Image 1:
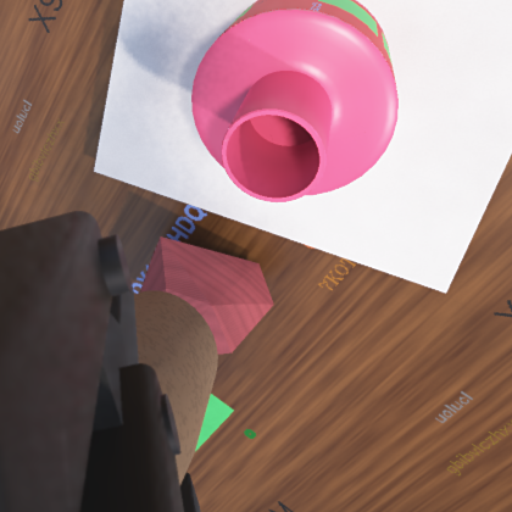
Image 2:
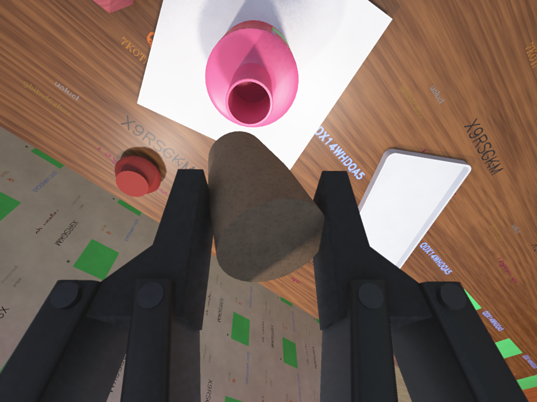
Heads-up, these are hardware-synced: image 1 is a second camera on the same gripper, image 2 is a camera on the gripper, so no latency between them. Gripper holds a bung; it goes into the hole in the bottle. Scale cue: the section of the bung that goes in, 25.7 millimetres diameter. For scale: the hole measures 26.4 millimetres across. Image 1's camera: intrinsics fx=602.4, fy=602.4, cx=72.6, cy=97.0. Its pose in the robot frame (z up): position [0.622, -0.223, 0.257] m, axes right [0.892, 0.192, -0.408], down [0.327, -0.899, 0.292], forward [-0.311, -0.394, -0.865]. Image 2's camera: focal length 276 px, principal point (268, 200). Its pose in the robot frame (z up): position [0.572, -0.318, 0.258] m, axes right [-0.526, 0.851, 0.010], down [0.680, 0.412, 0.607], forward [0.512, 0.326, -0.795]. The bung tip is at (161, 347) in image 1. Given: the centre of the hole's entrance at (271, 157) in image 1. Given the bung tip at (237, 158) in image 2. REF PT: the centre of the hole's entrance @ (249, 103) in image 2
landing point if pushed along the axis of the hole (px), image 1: (241, 161)
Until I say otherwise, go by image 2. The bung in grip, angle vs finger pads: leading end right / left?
left
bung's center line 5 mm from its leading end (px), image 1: (151, 358)
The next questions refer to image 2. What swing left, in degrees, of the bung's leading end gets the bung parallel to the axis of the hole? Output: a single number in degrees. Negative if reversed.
-16
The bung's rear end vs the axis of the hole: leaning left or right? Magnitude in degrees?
right, 16°
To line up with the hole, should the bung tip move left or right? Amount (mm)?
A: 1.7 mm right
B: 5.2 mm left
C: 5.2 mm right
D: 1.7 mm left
A
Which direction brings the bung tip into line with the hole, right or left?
right
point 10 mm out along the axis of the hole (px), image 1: (267, 170)
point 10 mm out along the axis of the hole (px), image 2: (248, 109)
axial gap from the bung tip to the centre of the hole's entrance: 86.1 mm
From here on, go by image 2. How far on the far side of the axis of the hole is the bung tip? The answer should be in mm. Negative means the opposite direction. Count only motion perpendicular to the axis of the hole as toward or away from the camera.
-8.7
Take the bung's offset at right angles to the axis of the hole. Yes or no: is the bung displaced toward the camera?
Yes
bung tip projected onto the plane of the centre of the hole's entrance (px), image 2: (248, 89)
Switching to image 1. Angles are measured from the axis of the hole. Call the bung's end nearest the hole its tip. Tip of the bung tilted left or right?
Right
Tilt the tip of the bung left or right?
Left
